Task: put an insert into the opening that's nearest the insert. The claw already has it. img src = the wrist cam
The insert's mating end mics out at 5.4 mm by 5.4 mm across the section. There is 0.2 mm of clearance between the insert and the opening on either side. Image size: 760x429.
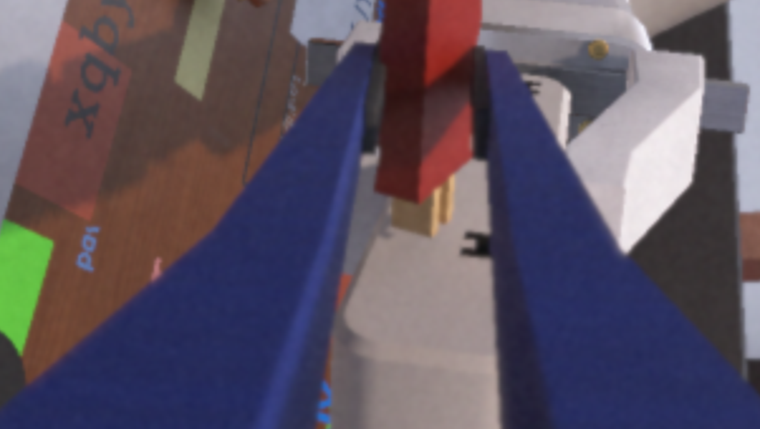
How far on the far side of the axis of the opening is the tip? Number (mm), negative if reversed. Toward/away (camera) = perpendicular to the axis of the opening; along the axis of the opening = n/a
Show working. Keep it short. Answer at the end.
Tip at (421, 223), opening at (487, 245)
Gap along the axis ≈ 1.9 mm
Pushed straight in, it lands at (420, 237)
Its miss has a component of 3.8 px farther from the camera
Scale that way ≈ 4.23 px/mm
Offset = 3.8 / 4.23 = 0.9 mm
Final answer: 0.9
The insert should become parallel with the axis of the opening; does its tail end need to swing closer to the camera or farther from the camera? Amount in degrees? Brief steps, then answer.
Tip at (421, 223)
20 mm back along its center line: (430, 65)
If it were straight, that would be at (430, 66)
The difference has a component of 0.3 px farther from the camera
At about 3.05 px/mm, that's 0.3 / 3.05 = 0.1 mm
Its tail end leans asin(0.1 / 20) = 0° that way
Final answer: 0°
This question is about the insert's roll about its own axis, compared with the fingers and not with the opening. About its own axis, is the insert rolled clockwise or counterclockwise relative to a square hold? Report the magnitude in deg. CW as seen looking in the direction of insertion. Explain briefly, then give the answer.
Across its tip, its midline runs from (401, 217) to (442, 229)
Square in the fingers, that would run from (399, 222) to (444, 224)
So it's rolled about 26° clockwise
Final answer: clockwise, 26°
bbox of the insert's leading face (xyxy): [393, 209, 449, 238]
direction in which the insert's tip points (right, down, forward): [-0.07, 0.94, 0.32]
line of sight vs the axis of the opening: 60°
